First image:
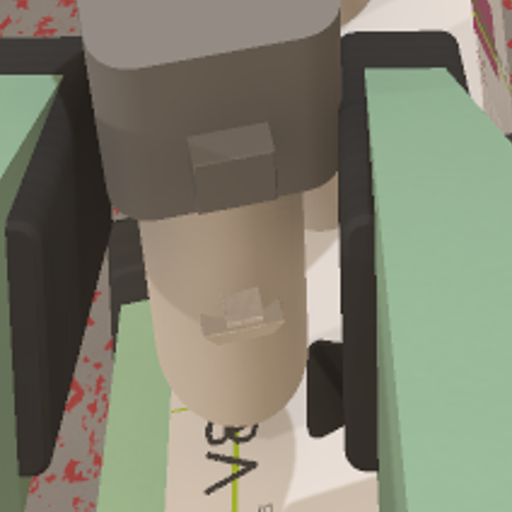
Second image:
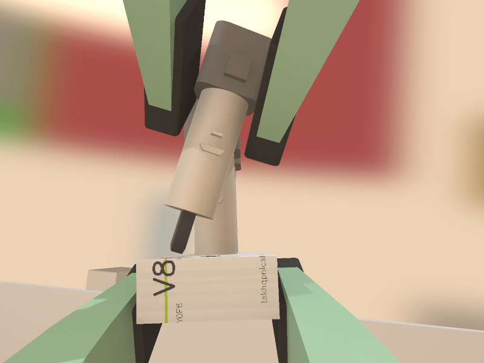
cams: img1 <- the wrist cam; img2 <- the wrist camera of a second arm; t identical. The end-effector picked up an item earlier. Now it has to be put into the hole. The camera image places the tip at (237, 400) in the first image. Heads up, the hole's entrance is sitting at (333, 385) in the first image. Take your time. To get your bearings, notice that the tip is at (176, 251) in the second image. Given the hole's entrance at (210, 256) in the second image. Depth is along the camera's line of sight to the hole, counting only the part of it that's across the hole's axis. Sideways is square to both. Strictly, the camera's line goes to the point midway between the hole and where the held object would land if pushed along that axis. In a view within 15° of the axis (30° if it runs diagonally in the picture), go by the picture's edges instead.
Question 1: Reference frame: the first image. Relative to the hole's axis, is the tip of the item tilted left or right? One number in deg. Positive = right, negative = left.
-16.0

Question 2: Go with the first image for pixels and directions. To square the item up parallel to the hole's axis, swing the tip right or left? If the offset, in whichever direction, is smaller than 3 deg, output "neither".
Right

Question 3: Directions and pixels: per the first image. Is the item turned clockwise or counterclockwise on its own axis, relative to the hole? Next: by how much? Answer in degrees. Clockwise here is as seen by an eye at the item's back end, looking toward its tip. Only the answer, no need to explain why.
12.1 deg counterclockwise

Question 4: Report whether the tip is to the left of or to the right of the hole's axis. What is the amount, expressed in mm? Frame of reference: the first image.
8.7 mm left
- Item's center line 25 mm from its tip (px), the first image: (225, 261)
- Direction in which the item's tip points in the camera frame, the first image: [0.02, 0.74, 0.67]
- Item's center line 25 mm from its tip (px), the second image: (202, 170)
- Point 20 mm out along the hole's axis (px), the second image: (208, 187)
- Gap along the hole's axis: 1.6 mm
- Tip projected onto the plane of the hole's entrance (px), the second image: (176, 257)
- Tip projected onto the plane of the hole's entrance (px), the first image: (242, 407)
